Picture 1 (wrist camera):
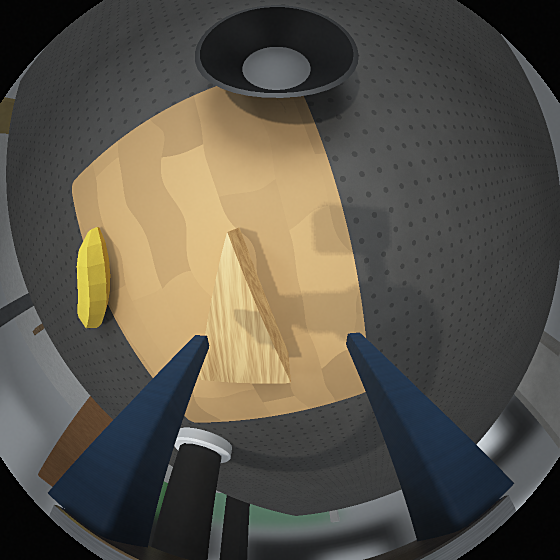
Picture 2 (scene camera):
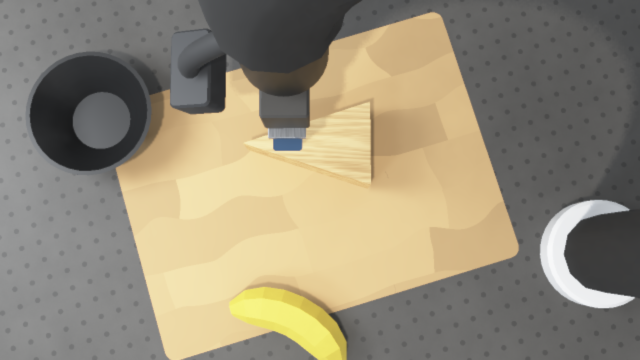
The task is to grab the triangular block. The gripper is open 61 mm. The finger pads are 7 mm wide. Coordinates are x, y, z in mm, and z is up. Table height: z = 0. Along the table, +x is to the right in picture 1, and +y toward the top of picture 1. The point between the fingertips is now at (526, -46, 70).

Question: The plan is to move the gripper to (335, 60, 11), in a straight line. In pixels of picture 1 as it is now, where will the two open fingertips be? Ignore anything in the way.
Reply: (57, 189) and (89, 172)

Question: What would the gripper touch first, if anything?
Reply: Nothing

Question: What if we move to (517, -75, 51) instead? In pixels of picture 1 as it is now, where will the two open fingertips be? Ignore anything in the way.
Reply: (210, 361) and (314, 361)

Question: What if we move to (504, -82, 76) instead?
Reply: (180, 396) and (294, 403)

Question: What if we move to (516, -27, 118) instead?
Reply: (110, 381) and (379, 395)

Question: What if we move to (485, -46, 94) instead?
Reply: (107, 362) and (244, 382)
